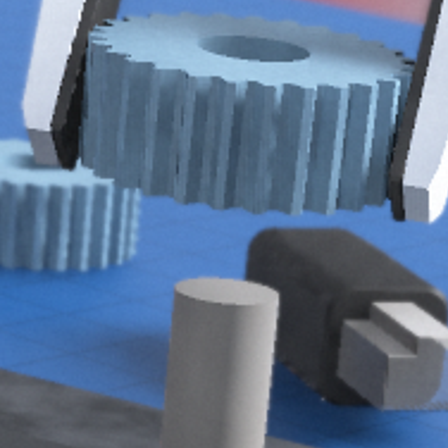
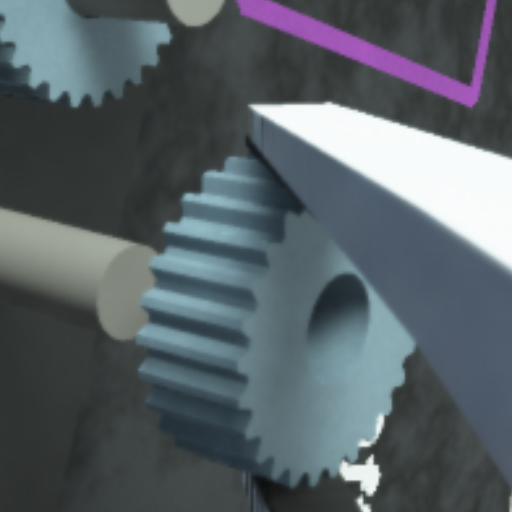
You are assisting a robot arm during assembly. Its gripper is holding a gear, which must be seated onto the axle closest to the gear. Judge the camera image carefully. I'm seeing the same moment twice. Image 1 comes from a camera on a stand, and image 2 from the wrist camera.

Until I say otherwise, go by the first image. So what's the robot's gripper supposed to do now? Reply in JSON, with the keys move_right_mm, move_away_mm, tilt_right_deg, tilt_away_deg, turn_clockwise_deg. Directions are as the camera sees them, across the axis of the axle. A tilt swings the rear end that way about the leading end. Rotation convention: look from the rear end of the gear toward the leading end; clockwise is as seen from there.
{"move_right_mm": -0.1, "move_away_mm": 2.8, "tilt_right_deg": -1, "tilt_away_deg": 2, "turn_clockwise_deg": 0}
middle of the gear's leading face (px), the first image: [240, 171]
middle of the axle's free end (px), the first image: [226, 291]
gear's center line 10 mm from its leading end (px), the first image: [251, 63]
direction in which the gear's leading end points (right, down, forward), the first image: [-0.09, 0.92, 0.37]
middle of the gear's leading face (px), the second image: [241, 305]
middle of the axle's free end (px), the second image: [132, 292]
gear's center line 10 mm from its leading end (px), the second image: [327, 326]
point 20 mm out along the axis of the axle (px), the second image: [289, 338]
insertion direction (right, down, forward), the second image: [-0.63, -0.10, 0.77]
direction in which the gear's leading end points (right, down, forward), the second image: [-0.66, -0.08, 0.75]
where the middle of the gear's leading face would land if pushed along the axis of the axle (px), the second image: [151, 280]
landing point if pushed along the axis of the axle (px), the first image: [227, 298]
